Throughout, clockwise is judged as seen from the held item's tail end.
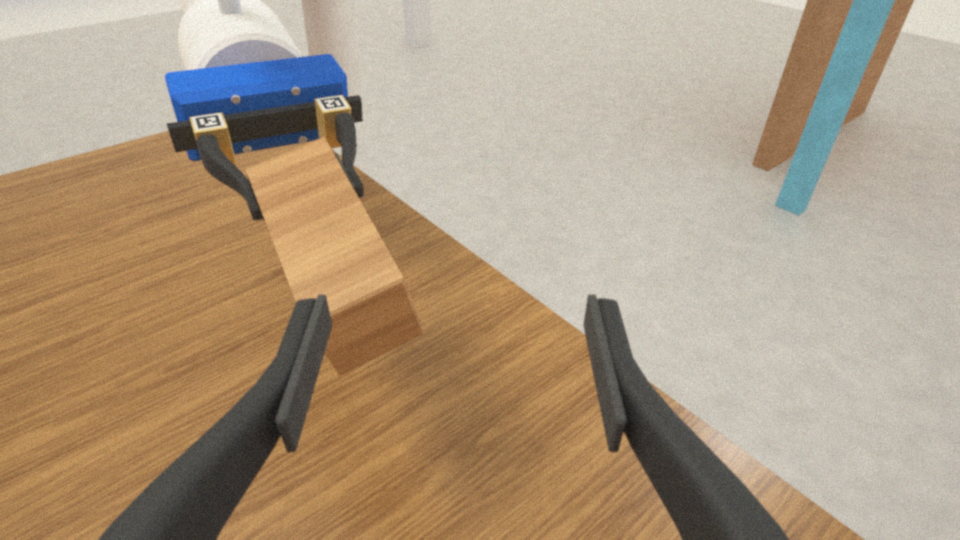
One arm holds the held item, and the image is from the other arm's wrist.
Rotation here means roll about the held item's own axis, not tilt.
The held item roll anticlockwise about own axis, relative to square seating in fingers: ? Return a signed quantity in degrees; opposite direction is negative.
-15
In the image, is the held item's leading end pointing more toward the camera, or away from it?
toward
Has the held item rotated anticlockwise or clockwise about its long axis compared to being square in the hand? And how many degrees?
15° clockwise
